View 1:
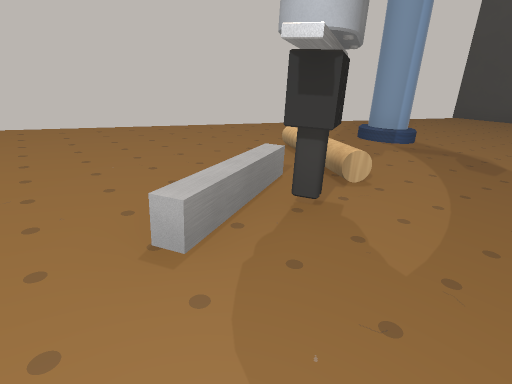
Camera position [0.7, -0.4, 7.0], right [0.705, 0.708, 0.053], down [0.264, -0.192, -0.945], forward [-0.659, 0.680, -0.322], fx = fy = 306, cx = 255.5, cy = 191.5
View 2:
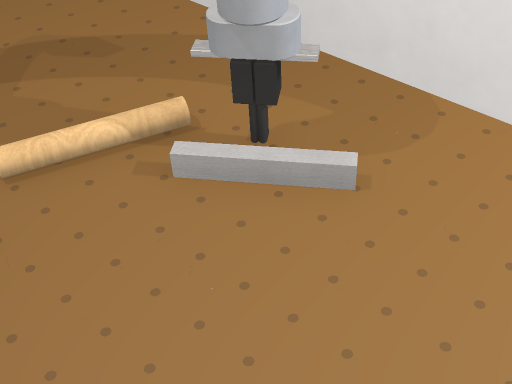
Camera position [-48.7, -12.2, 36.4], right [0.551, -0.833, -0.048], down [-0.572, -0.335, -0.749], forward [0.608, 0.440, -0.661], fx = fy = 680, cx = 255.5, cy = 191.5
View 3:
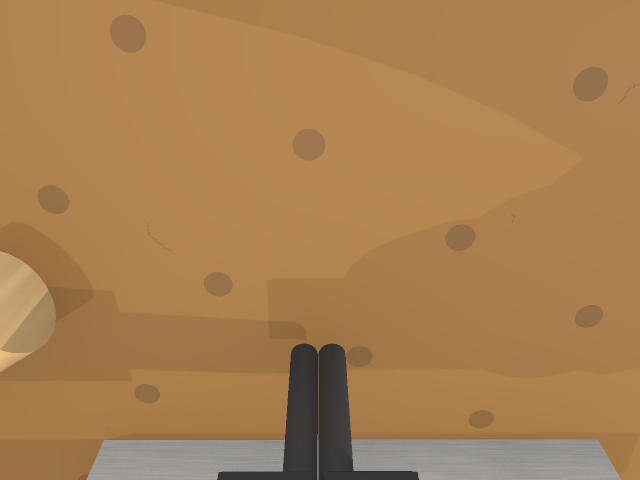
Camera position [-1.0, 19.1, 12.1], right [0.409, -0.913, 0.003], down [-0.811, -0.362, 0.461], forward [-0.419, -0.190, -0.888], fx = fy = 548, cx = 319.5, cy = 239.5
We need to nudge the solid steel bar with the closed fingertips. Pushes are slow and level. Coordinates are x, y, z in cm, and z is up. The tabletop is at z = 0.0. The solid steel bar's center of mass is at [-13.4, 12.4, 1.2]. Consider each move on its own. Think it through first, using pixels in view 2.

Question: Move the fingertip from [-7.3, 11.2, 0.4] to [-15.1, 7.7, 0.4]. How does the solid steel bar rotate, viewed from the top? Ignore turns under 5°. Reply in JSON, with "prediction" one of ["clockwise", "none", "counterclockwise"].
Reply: Center of mass: [263, 165]
Path: [314, 138] to [303, 204]
Looking along the push, its line passes 3.6 cm left of the center of mass.
Pushing on the left turns it clockwise.
Answer: {"prediction": "clockwise"}

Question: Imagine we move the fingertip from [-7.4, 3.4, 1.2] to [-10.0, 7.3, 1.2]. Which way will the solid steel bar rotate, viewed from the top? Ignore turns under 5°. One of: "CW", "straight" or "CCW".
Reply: Center of mass: [263, 165]
Path: [397, 161] to [339, 162]
The line of the push goes through the center of mass.
That leaves almost no lever to turn it.
Answer: straight

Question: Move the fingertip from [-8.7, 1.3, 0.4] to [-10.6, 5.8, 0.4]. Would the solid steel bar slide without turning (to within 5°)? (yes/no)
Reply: Center of mass: [263, 165]
Path: [413, 185] to [352, 180]
The line of the push goes through the center of mass.
That leaves almost no lever to turn it.
Answer: yes

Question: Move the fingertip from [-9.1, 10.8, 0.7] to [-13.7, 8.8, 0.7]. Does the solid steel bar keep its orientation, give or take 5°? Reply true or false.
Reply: Center of mass: [263, 165]
Path: [307, 149] to [300, 187]
Looking along the push, its line passes 3.2 cm left of the center of mass.
Pushing on the left turns it clockwise.
Answer: false

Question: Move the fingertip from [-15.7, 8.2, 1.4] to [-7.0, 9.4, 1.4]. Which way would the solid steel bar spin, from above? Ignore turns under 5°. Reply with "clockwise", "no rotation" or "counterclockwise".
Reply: Center of mass: [263, 165]
Path: [293, 197] to [333, 134]
Looking along the push, its line passes 3.9 cm right of the center of mass.
Pushing on the right turns it counterclockwise.
Answer: counterclockwise
